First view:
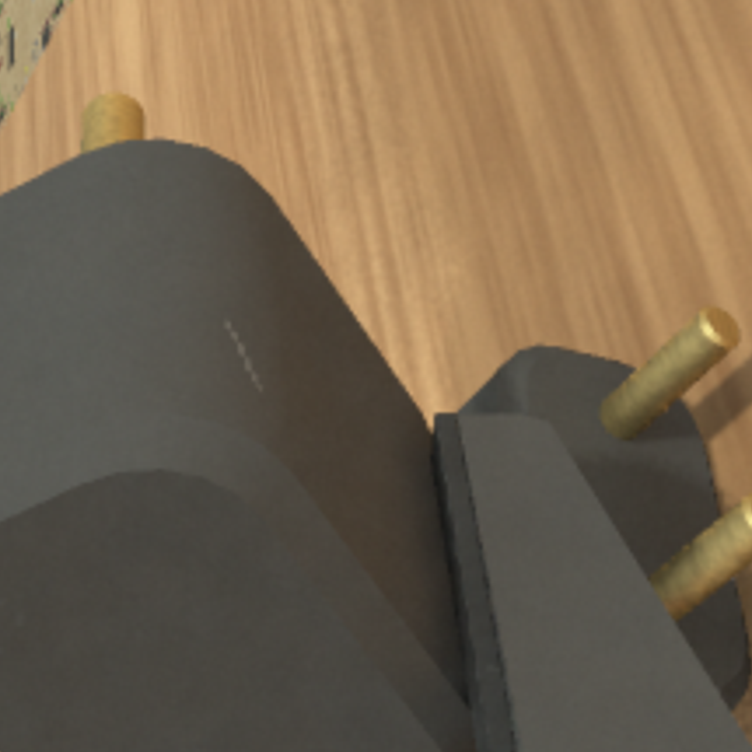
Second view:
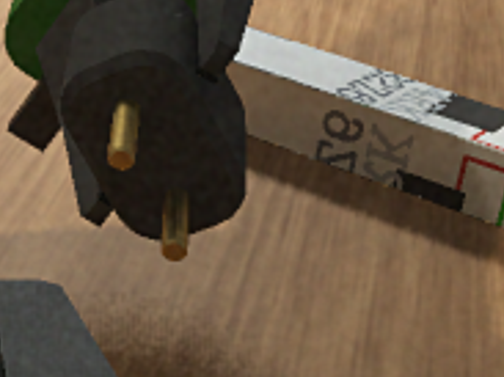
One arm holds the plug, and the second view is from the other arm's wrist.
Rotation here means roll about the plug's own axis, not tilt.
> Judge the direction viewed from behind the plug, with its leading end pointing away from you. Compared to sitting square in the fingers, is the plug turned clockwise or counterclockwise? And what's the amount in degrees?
30 degrees counterclockwise
